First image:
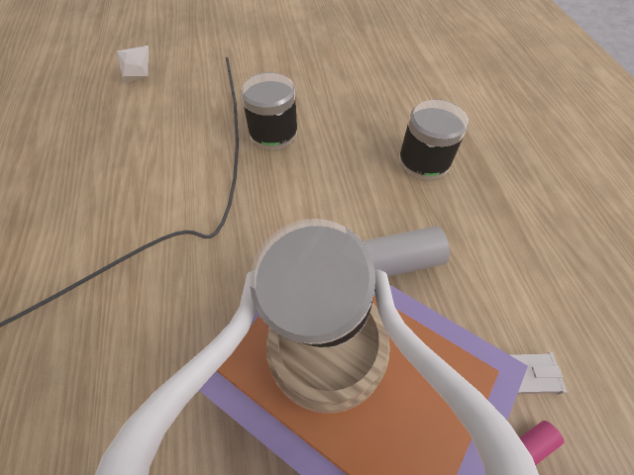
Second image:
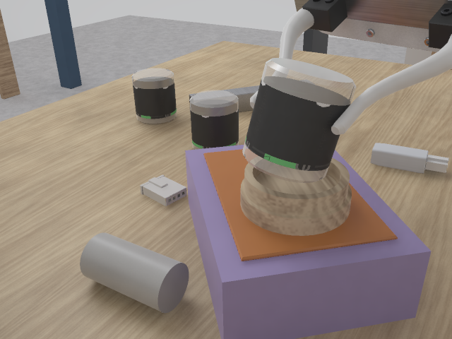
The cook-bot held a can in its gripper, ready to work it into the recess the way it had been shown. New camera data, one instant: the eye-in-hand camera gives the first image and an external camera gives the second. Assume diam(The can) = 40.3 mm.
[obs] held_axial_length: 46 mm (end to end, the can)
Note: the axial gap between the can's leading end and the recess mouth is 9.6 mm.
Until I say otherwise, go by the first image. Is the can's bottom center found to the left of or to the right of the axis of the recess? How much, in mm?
left, 2.7 mm

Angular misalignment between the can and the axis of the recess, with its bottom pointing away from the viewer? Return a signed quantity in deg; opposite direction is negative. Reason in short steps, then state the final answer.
If it were straight, the can would be seen about 23° from end-on
It's seen about 10° from end-on
Its tail end leans 23 - 10 = 13° toward the viewer, so its bottom points away from the viewer
Answer: 13

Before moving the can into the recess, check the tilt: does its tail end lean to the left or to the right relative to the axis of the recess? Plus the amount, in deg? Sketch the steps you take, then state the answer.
Bottom at x=324, y=299
30 mm back along its center line: x=316, y=285
If it were straight, that would be at x=325, y=266
The difference has a component of 7.9 px to the left
At about 2.8 px/mm, that's 7.9 / 2.8 = 2.8 mm
Its tail end leans asin(2.8 / 30) = 5° that way, so its bottom points to the right
Answer: left, 5 degrees

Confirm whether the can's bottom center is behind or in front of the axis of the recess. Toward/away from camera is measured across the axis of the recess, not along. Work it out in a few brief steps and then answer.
The first image: bottom at x=324, y=299, recess at x=328, y=336
The second image: bottom at x=283, y=165, recess at x=296, y=171
Let g be the gap along the axis, d the offset away from the first image's camera, and s the offset to the right in the first image
s ≈ -2.7 mm
In the first image it looks 15.5 mm out along the axis: 0.29 g + 0.96 d + 0.03 s = 15.5
In the second image it looks 2.8 mm out along the axis: 0.88 g - 0.37 d + 0.3 s = 2.8
Solving: g = 9.7 mm, d = 13.3 mm
Answer: behind
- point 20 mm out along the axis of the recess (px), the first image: x=329, y=321
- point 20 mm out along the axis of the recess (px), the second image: x=298, y=135
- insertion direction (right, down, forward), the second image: [0.02, 0.88, 0.47]
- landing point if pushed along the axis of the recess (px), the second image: x=282, y=183
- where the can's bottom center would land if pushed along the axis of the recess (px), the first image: x=324, y=307

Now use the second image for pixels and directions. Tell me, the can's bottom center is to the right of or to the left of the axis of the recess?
left

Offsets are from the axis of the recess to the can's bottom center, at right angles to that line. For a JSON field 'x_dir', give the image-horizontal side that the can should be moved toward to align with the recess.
right
